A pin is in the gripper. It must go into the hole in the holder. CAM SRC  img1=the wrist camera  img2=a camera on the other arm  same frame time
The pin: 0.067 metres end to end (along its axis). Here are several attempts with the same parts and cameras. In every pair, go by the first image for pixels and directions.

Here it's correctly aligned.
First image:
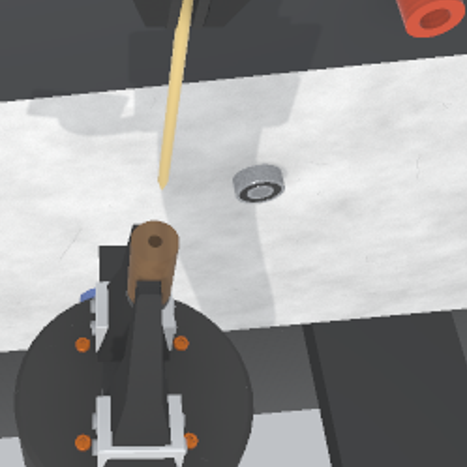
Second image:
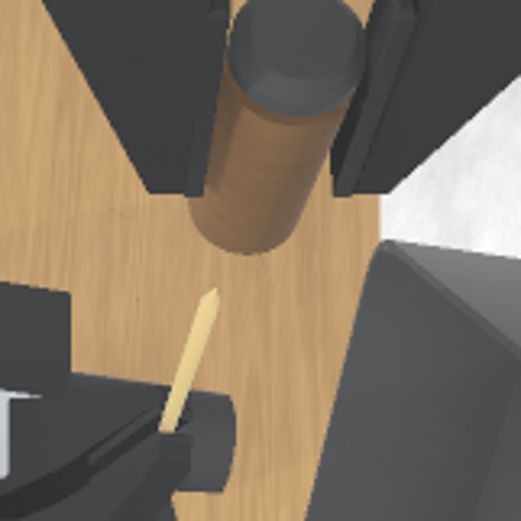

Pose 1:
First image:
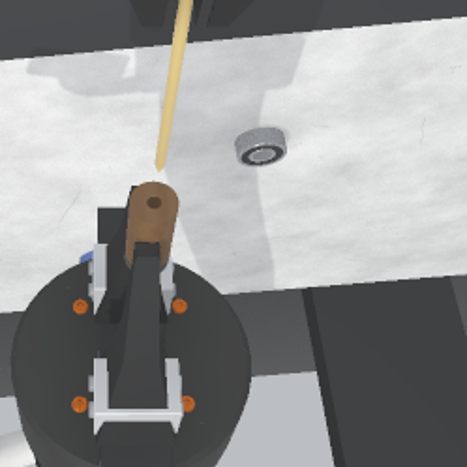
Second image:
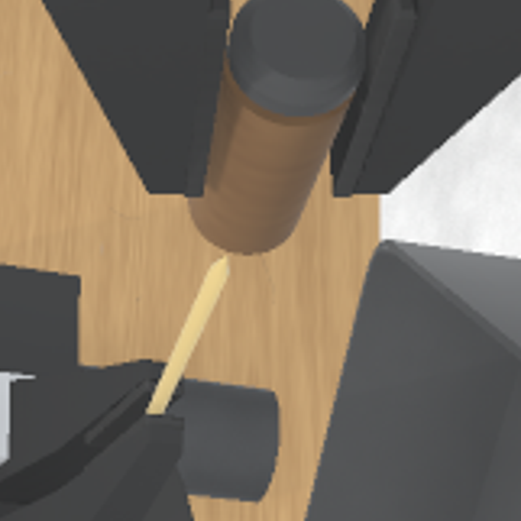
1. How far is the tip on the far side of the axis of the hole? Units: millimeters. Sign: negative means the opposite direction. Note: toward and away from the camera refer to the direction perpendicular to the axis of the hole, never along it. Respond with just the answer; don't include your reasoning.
0.0
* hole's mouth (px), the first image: (154, 202)
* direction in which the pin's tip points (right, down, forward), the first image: [-0.02, 0.48, 0.88]

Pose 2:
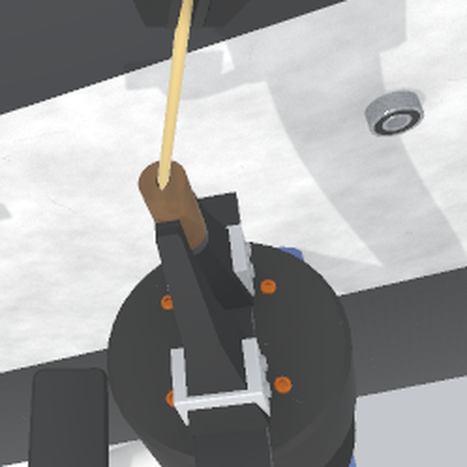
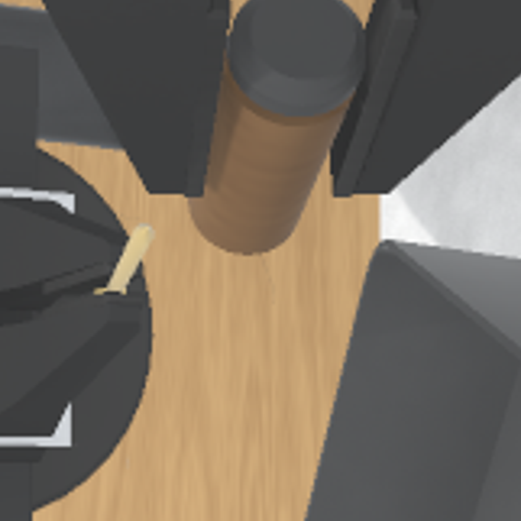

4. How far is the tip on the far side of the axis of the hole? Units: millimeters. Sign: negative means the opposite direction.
-9.2
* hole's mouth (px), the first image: (162, 180)
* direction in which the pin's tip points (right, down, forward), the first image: [-0.02, 0.56, 0.83]

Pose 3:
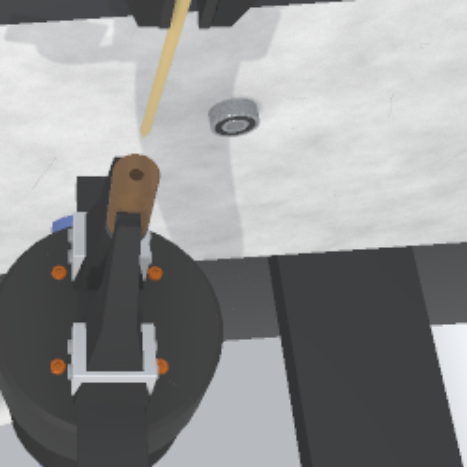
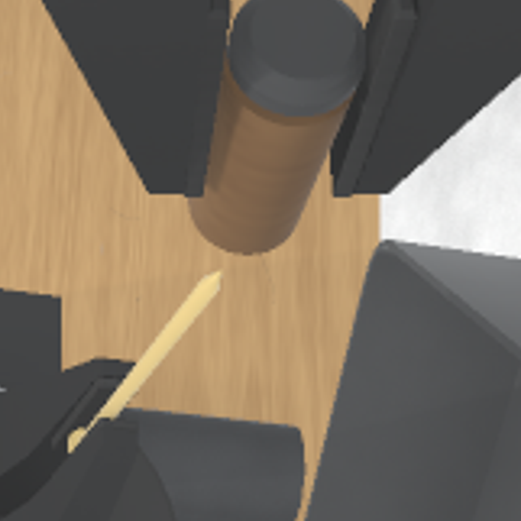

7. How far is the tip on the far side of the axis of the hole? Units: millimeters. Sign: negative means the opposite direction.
-0.1
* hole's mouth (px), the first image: (136, 174)
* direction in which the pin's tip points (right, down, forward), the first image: [-0.07, 0.31, 0.95]
